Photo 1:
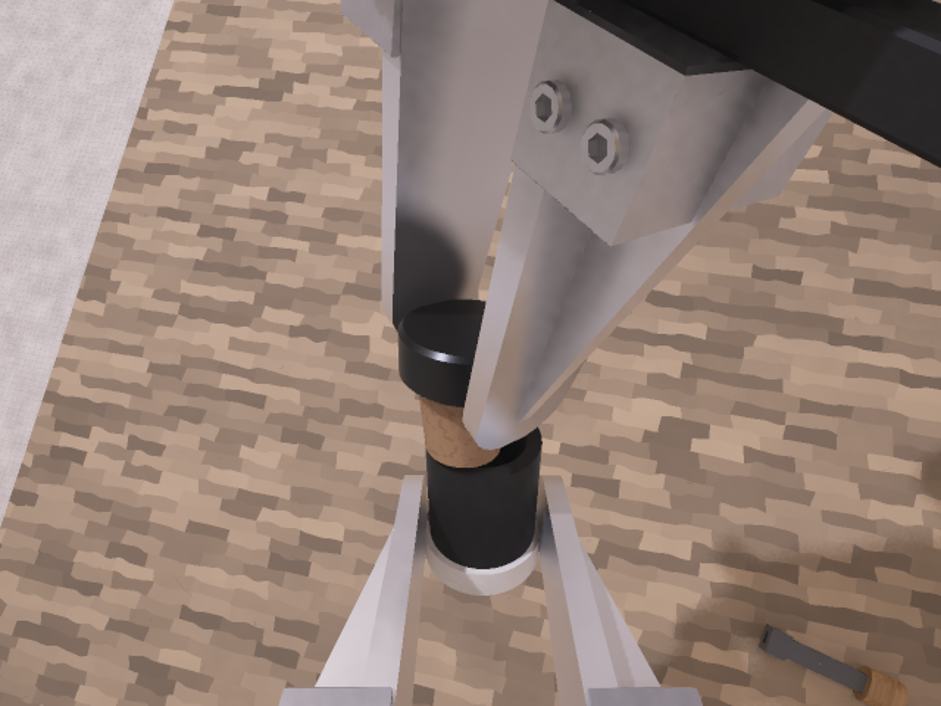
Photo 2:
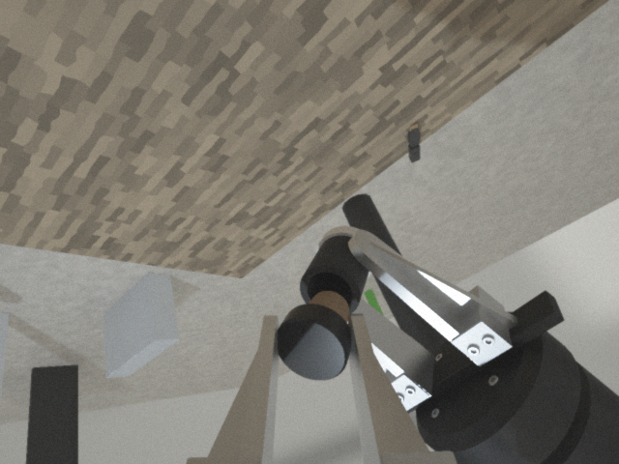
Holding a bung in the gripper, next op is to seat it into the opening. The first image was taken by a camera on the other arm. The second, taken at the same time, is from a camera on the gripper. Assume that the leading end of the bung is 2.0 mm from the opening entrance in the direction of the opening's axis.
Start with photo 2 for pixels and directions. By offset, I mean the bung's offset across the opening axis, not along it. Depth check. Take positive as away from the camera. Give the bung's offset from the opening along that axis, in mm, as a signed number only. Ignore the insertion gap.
+5.9
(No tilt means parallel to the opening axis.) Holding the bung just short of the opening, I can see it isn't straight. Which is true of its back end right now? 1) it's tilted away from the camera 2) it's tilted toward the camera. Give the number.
2
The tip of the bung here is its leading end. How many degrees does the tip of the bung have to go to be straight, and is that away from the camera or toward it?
3°, toward the camera
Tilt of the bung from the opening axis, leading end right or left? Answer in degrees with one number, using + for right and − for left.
2
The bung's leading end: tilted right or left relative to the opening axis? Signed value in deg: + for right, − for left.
2
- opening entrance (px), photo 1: [483, 437]
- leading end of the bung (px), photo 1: [463, 443]
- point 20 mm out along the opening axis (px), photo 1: [484, 365]
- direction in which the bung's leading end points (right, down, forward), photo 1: [-0.05, 0.88, 0.48]
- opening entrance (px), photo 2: [329, 292]
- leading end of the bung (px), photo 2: [330, 307]
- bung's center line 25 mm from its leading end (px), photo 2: [313, 343]
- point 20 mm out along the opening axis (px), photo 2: [316, 321]
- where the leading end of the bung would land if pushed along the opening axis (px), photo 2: [331, 304]
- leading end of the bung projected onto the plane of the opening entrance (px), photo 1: [463, 450]
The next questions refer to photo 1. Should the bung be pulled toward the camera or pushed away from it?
pushed
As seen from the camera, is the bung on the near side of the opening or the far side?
near
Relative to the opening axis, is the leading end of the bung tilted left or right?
left
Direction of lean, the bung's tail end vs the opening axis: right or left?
right
